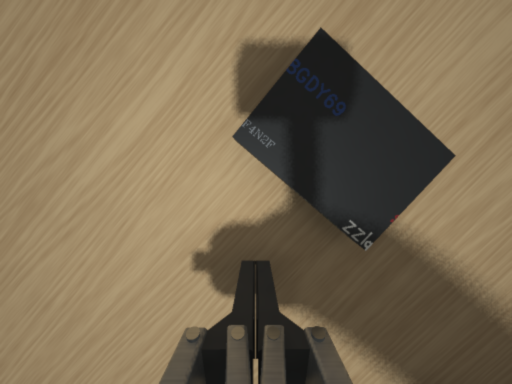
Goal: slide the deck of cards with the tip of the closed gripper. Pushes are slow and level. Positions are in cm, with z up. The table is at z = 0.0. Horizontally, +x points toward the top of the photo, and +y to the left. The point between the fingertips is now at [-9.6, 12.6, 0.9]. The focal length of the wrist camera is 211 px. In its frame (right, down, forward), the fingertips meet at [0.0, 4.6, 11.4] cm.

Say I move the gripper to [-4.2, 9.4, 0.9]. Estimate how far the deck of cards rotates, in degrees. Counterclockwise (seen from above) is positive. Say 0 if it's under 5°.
0

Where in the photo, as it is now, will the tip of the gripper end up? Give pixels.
[318, 177]

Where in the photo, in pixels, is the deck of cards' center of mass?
[337, 147]

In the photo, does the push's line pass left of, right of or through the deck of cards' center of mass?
Through it

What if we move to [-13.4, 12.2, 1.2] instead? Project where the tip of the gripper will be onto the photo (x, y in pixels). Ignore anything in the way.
[263, 348]

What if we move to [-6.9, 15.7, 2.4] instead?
[187, 240]

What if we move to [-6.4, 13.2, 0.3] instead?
[244, 217]

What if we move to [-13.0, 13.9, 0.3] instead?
[234, 327]
